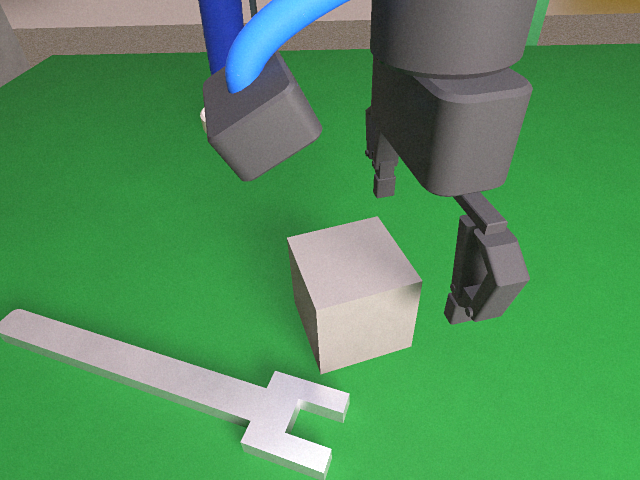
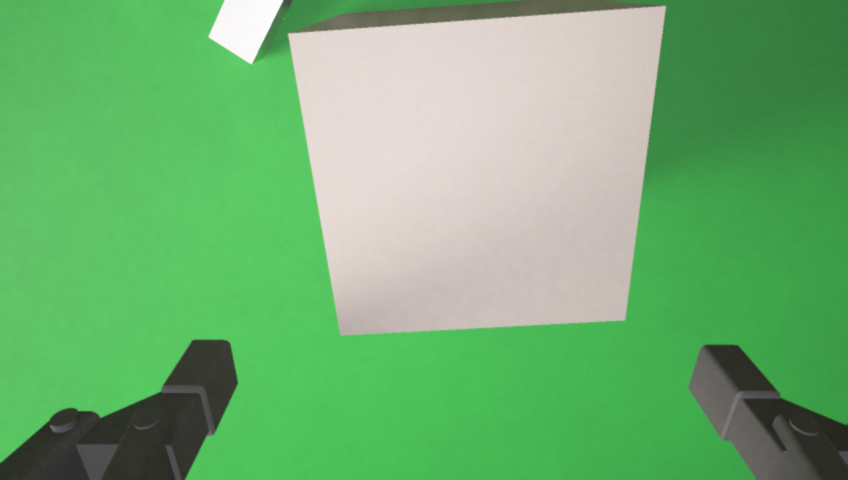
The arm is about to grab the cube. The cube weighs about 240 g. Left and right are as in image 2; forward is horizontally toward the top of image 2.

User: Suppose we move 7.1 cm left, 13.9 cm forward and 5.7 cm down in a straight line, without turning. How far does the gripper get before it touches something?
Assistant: About 4.5 cm
